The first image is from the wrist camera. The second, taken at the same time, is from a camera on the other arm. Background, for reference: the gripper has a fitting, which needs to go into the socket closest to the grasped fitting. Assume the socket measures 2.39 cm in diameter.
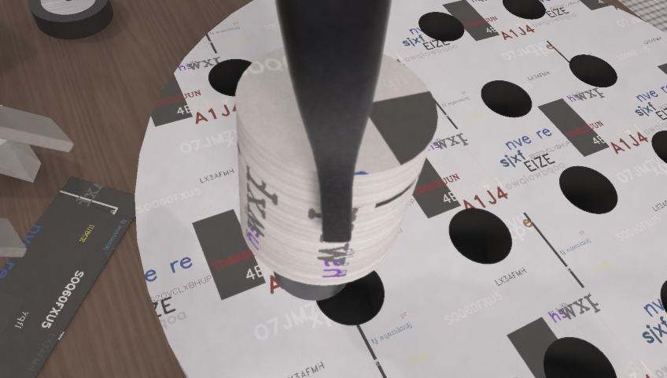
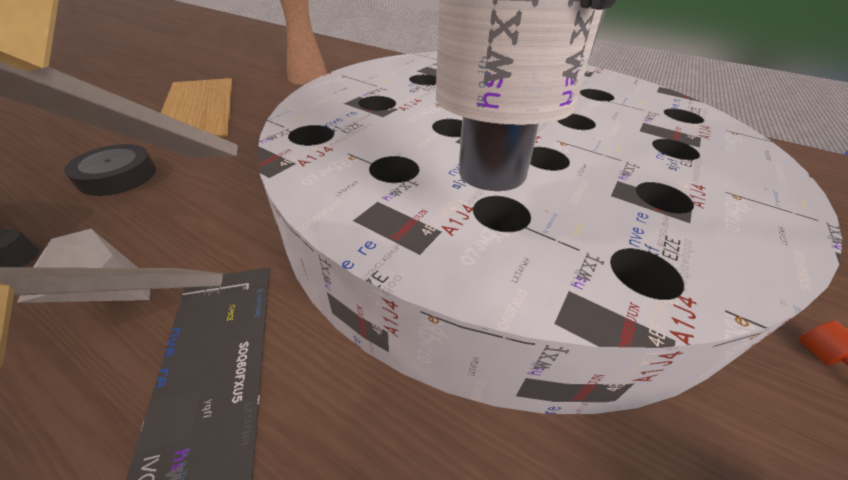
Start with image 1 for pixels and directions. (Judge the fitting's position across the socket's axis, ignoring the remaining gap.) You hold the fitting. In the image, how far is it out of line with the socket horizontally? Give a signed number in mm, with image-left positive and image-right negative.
+13 mm
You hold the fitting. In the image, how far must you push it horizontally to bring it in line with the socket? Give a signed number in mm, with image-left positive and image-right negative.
-13 mm
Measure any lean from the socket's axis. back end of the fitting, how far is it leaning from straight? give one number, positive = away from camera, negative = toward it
+5°
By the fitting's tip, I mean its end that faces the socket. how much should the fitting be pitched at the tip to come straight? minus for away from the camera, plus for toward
-5°
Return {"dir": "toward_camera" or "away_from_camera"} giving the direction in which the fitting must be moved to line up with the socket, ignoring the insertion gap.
{"dir": "away_from_camera"}
